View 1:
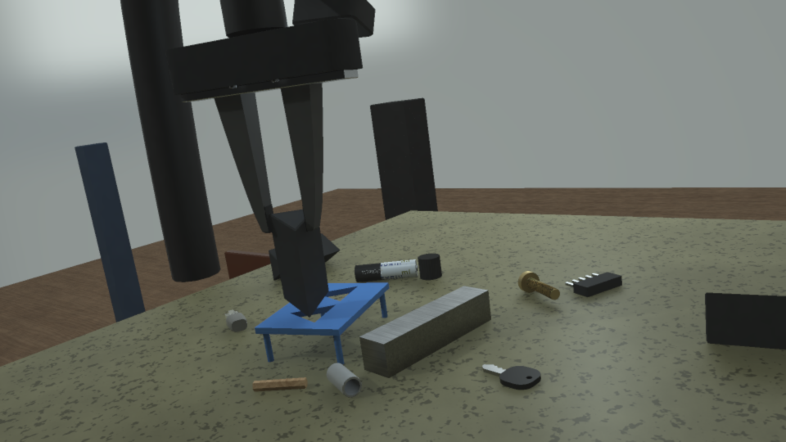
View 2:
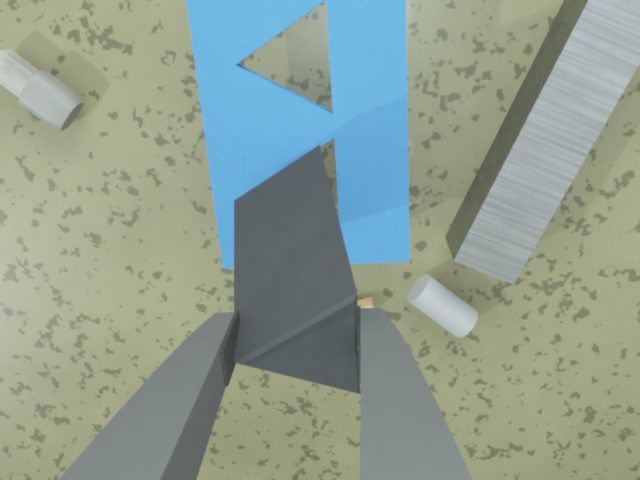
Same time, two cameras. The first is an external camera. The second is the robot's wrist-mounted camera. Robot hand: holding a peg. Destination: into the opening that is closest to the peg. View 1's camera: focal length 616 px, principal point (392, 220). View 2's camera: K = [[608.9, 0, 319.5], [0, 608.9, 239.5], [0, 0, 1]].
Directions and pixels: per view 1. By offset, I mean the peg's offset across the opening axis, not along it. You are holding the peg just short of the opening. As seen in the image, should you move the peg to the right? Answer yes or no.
Yes

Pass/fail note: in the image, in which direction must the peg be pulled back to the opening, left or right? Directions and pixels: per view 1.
Right

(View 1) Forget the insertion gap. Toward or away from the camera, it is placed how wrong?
Too far away from the camera

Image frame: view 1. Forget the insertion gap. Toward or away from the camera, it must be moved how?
Toward the camera

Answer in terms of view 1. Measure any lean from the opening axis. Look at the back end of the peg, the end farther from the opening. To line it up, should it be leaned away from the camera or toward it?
Away

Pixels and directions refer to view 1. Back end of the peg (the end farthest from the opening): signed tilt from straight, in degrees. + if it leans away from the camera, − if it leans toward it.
-17°

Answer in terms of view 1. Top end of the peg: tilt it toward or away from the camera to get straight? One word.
away
